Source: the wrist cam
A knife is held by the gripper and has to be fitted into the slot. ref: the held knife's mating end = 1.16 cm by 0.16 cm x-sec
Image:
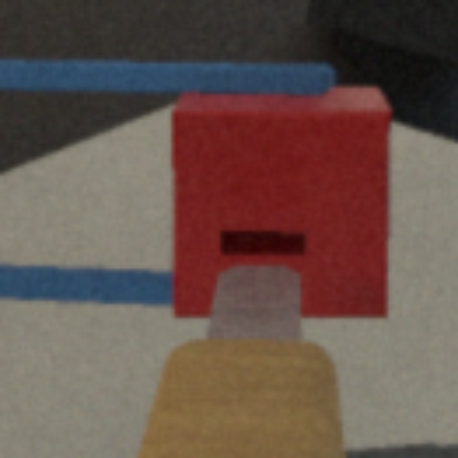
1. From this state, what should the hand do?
It's lined up and straight, so guide it straight in.
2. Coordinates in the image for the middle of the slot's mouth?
[262, 243]
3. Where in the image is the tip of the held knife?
[260, 268]
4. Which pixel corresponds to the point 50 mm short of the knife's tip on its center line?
[253, 351]
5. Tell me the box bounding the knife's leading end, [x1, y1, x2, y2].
[236, 265, 284, 271]
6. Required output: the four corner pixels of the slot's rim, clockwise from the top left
[219, 231], [305, 231], [305, 255], [219, 254]
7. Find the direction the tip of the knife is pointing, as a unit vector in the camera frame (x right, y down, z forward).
[0.01, -0.17, 0.98]
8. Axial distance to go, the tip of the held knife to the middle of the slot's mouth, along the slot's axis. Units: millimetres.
Unclear from nearly end-on: probably 0 to 24 mm. A side view would settle it.
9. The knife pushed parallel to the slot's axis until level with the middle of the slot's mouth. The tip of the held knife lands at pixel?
[262, 243]
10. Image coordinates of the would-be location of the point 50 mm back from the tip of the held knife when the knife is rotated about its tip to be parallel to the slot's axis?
[253, 351]
